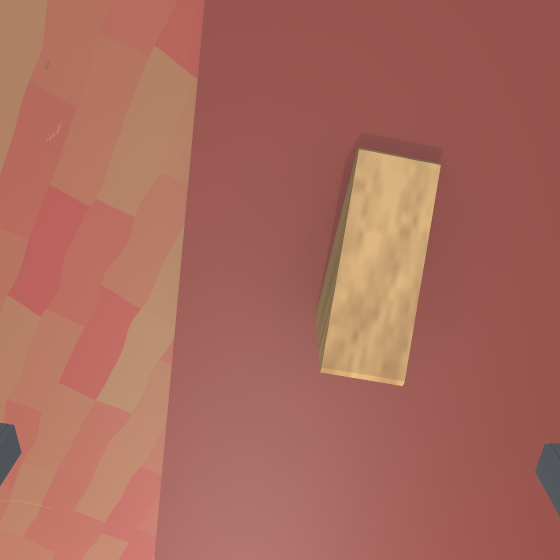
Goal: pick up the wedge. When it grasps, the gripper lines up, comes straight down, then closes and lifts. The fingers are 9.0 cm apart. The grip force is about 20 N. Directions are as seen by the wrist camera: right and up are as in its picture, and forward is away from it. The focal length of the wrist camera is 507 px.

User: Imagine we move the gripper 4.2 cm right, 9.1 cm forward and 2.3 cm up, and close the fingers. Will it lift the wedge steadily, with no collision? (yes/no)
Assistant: yes

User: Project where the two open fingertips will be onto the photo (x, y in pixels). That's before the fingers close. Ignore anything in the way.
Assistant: (270, 292) and (526, 301)

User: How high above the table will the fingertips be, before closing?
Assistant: 1.2 cm
